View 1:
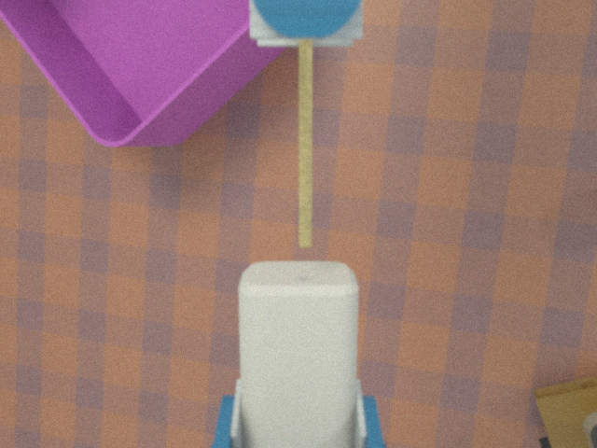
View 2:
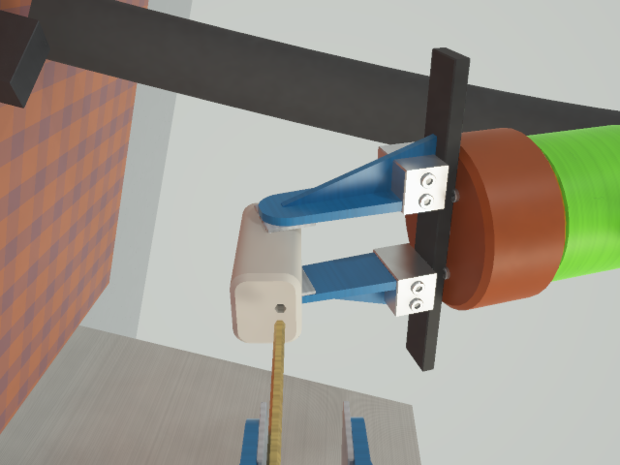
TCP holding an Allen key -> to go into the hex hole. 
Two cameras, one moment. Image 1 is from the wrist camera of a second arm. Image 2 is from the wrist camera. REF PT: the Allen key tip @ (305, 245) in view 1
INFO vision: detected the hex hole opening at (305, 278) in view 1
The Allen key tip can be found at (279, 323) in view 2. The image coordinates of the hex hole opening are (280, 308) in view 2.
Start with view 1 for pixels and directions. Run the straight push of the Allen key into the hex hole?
Yes. It's lined up and straight, so guide it straight in.
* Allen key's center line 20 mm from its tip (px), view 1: (305, 156)
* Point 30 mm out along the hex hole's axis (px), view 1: (305, 145)
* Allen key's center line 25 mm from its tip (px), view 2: (277, 380)
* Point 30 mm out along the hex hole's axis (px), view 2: (277, 373)
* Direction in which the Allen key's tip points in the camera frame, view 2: [-0.01, -0.48, 0.88]
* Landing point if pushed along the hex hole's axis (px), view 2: (280, 308)
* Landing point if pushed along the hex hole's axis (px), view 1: (305, 278)
